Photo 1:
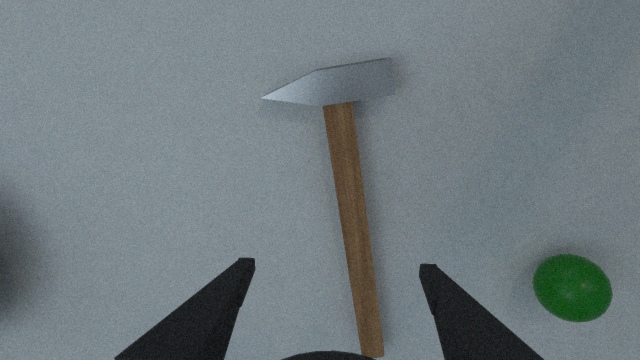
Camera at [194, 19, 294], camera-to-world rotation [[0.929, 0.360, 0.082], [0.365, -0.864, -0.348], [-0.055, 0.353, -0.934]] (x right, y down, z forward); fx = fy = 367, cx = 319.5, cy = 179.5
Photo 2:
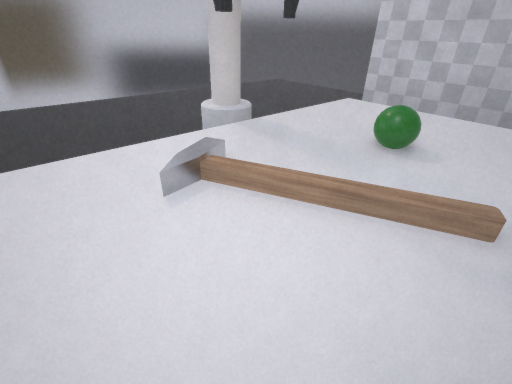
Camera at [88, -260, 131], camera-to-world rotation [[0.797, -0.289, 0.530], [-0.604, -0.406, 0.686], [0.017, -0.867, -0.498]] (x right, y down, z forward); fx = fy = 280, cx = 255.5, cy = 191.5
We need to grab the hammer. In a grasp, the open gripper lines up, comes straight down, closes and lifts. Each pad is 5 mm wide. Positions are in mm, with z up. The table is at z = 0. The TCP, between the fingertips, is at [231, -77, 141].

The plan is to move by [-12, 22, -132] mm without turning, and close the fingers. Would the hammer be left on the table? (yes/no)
no
